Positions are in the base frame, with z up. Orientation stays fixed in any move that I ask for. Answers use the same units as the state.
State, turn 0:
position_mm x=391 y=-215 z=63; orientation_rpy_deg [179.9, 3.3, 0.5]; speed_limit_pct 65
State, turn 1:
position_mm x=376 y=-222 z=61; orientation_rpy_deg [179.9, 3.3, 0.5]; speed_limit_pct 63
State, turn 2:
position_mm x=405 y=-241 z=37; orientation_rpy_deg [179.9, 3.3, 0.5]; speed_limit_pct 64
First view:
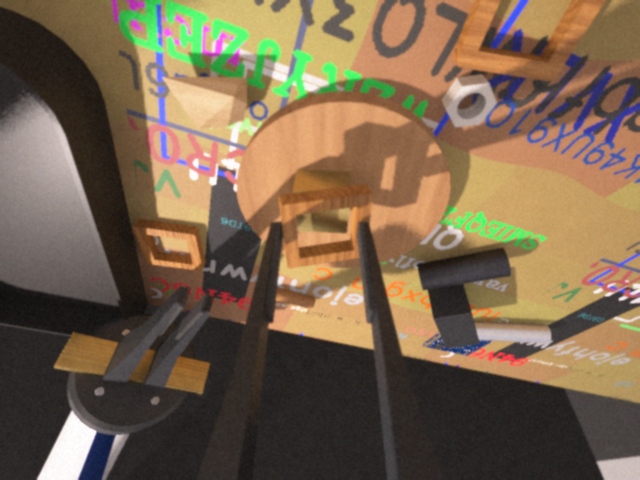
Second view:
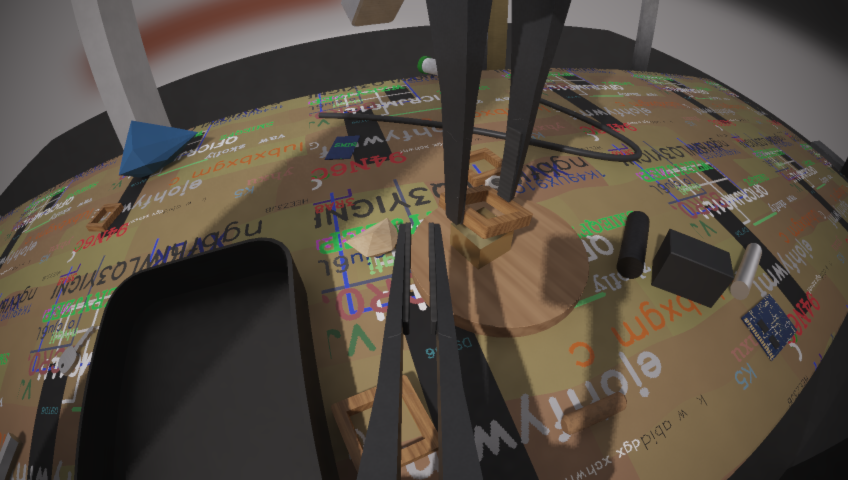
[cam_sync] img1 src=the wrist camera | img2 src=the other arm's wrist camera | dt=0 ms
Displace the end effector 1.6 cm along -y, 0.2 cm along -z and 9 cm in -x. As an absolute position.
x=315 y=-257 z=35
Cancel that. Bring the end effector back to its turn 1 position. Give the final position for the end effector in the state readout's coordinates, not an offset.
x=376 y=-222 z=61
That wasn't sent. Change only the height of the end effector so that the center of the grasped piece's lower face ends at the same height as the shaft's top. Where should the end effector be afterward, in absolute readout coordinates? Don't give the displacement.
x=405 y=-241 z=30
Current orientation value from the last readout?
[179.9, 3.3, 0.5]
